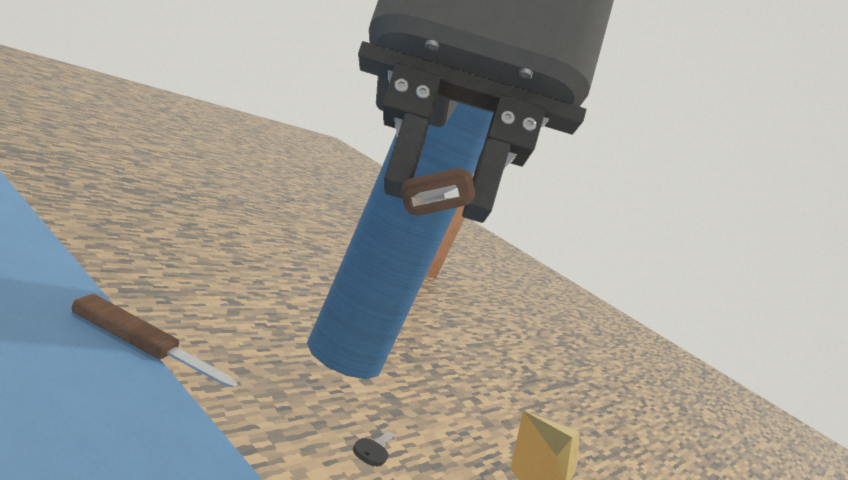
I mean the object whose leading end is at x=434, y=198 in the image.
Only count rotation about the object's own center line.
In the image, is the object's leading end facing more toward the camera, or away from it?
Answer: toward
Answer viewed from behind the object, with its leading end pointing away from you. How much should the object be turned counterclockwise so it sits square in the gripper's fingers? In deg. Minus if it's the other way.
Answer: +29
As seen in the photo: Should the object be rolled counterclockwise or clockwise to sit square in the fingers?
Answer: clockwise
